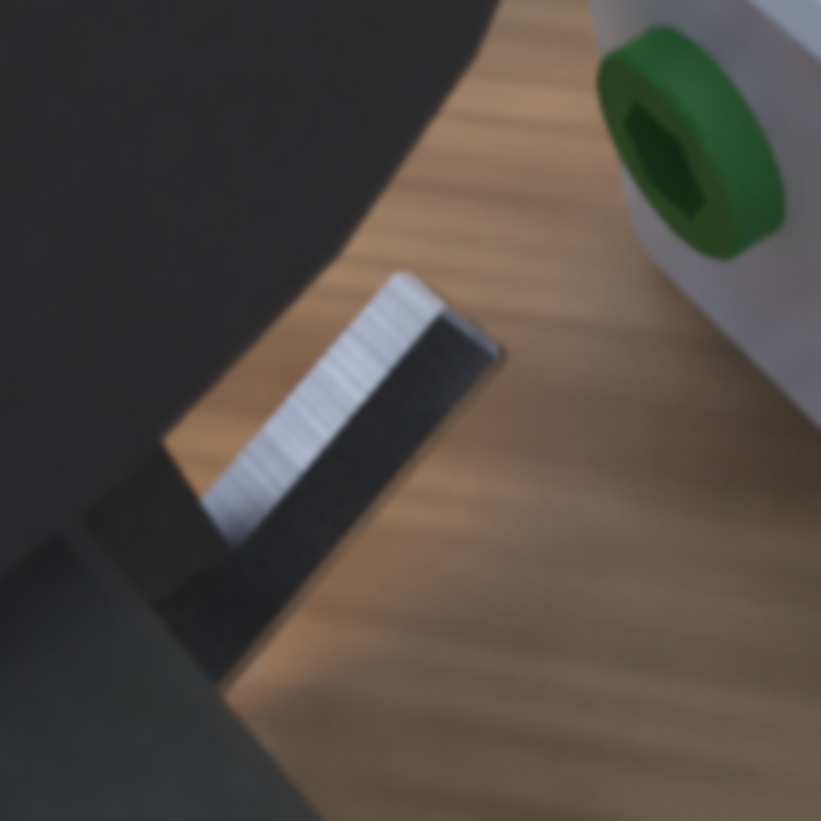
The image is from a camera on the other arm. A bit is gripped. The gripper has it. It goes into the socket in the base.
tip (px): x=459, y=310
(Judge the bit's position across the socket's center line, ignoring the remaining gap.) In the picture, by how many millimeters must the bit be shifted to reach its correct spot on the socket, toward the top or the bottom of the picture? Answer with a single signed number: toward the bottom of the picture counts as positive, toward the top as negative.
-1.3 mm
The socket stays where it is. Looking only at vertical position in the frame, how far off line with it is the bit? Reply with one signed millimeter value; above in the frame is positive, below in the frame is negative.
-1.3 mm
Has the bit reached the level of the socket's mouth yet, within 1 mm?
no
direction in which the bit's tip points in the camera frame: [0.64, -0.77, 0.07]
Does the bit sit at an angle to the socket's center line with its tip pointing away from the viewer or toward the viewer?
toward
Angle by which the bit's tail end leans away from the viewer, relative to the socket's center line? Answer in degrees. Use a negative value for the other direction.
15
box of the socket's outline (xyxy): [624, 102, 704, 219]
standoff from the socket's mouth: 18.3 mm
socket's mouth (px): x=663, y=161
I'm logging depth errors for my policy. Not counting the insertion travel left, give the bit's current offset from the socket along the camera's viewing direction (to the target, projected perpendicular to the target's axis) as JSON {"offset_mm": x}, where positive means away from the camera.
{"offset_mm": -4.6}
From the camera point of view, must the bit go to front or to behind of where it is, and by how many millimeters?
To behind, 4.6 mm
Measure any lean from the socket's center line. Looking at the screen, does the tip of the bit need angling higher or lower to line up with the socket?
Lower
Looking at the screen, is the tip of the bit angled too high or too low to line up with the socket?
Too high
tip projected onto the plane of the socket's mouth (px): x=694, y=166
